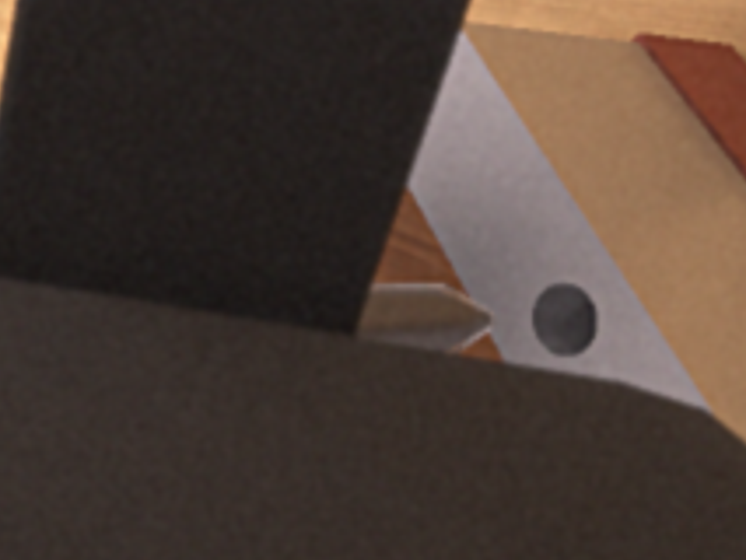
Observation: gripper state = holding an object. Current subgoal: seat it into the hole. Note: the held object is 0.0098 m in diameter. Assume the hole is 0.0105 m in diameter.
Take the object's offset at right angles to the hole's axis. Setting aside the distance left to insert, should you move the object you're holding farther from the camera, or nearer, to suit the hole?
Farther
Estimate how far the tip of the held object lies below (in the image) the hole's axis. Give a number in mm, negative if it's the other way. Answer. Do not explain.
-0.3
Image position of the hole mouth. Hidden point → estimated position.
(564, 319)
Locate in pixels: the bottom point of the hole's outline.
(566, 357)
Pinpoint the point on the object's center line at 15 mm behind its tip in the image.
(399, 322)
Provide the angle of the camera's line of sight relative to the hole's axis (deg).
39
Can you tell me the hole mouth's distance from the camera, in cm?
16.4 cm
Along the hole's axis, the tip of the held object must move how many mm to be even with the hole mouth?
17.4 mm
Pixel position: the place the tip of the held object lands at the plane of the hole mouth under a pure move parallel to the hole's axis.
(582, 316)
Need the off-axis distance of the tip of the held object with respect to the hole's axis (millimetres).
2.9
